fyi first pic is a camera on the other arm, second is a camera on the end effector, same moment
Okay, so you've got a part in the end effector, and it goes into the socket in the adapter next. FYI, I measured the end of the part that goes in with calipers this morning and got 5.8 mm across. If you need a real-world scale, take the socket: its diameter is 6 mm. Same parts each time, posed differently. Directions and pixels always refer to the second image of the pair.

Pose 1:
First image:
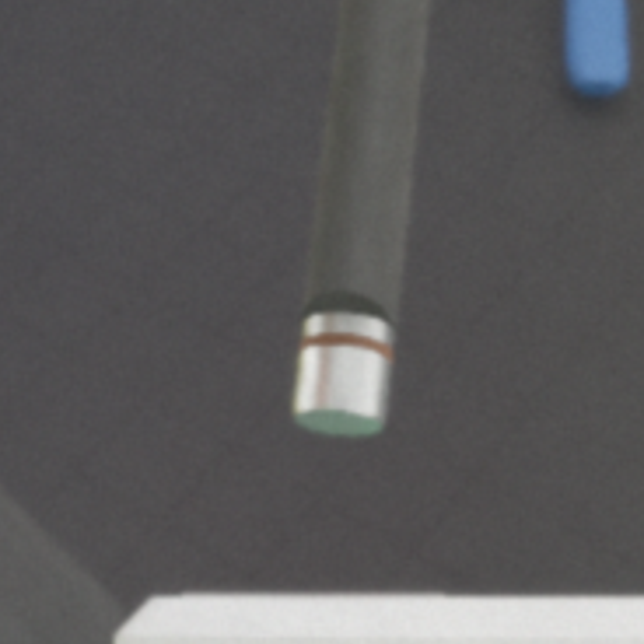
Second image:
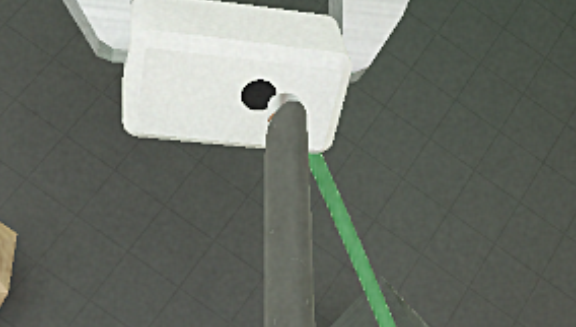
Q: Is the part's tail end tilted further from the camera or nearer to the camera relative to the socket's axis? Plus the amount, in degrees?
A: 8.9° further

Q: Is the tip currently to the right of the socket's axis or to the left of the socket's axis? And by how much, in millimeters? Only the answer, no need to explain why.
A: 4 mm right

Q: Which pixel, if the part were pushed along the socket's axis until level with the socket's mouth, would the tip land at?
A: (277, 71)

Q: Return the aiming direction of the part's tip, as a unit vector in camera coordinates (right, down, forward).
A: [-0.03, -0.76, 0.65]

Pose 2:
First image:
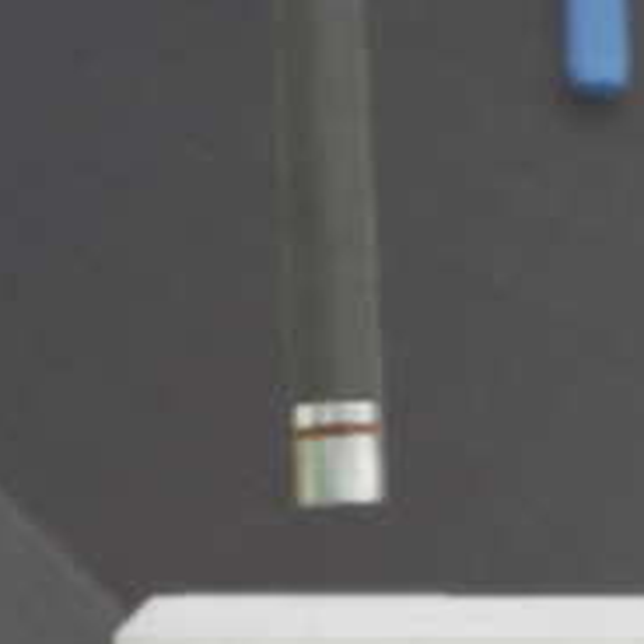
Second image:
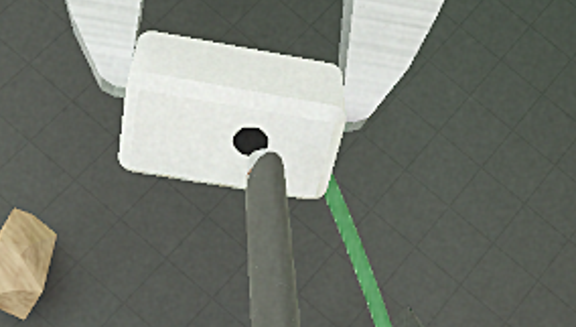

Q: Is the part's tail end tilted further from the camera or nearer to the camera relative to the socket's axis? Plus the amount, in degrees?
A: 0.0°

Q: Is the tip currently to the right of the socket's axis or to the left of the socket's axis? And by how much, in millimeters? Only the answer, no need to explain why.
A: 2 mm right

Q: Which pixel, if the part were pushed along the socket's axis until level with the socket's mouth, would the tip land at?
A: (263, 142)

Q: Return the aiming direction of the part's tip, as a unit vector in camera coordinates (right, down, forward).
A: [-0.08, -0.64, 0.76]

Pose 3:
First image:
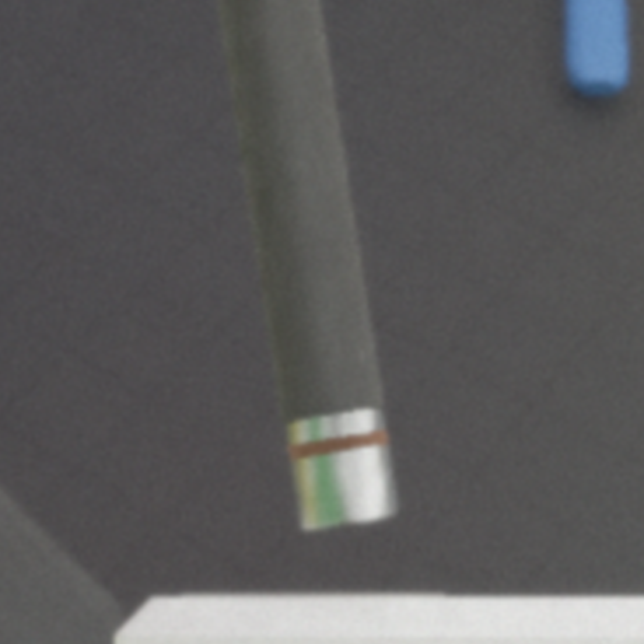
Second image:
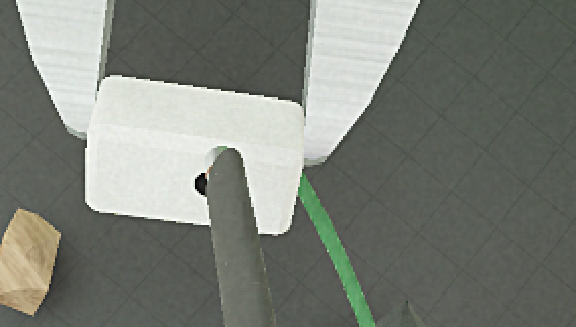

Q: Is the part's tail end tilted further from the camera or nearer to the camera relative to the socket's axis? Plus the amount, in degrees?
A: 4.1° nearer

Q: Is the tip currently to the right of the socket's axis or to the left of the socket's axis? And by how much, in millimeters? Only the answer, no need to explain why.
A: 1 mm right

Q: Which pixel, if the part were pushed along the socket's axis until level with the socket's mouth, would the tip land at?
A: (223, 142)

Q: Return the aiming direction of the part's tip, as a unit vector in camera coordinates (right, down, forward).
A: [-0.17, -0.65, 0.74]

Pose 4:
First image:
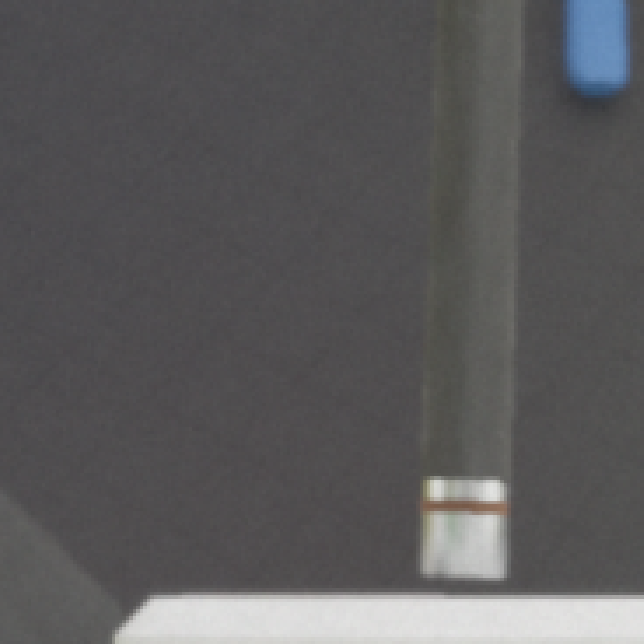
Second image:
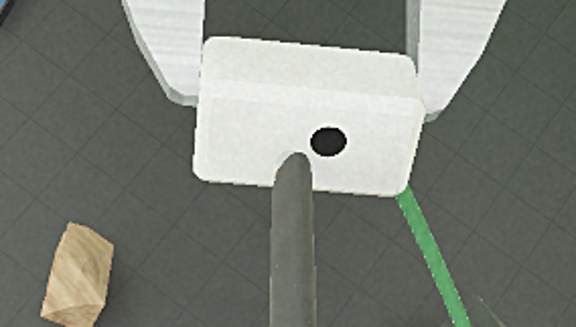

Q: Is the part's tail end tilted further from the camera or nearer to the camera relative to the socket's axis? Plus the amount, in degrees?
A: 0.8° nearer

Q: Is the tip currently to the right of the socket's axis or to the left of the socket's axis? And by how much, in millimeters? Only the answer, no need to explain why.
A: 6 mm left

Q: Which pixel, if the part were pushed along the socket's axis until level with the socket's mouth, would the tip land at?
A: (291, 158)

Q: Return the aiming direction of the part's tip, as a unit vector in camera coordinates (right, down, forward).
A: [-0.02, -0.64, 0.77]

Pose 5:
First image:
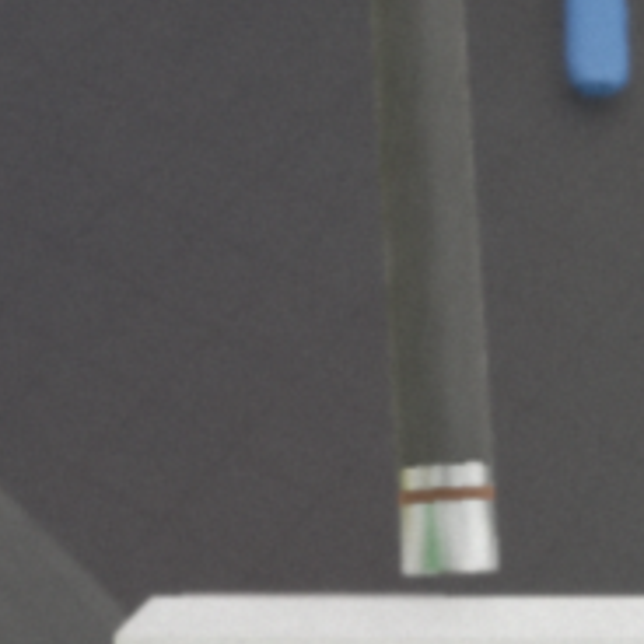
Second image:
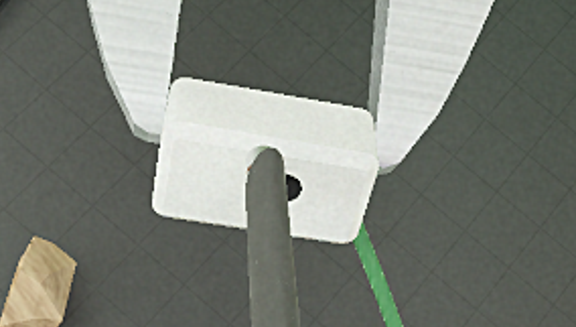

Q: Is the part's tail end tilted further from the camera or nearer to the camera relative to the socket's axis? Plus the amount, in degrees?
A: 1.0° further

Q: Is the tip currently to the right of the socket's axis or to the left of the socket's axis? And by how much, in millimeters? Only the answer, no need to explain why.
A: 4 mm left

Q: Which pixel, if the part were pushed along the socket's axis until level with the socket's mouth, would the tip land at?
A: (263, 153)

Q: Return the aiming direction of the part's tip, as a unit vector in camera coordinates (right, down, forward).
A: [-0.08, -0.65, 0.76]

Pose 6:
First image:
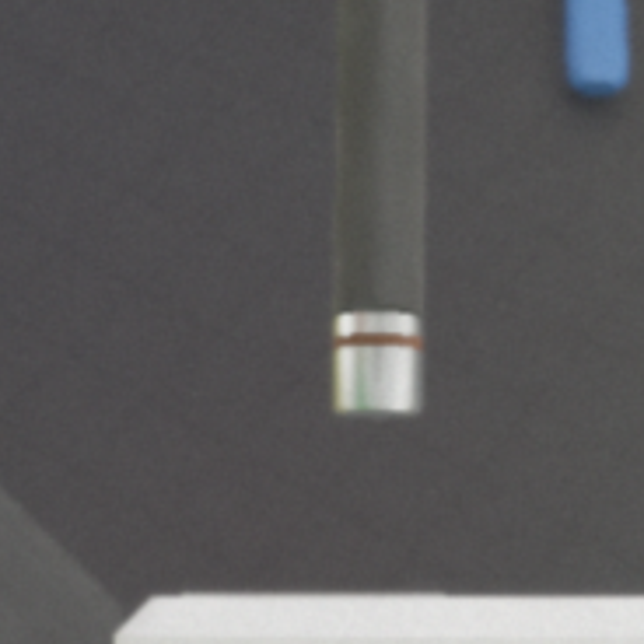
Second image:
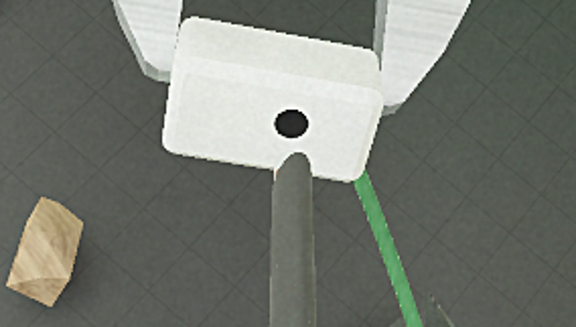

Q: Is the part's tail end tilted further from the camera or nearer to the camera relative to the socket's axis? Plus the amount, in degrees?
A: 0.0°

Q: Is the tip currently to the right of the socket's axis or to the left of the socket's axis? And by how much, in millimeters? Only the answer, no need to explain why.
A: 0 mm

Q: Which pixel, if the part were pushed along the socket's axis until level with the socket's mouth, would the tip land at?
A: (291, 124)

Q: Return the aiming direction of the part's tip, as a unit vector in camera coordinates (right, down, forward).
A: [-0.02, -0.64, 0.77]
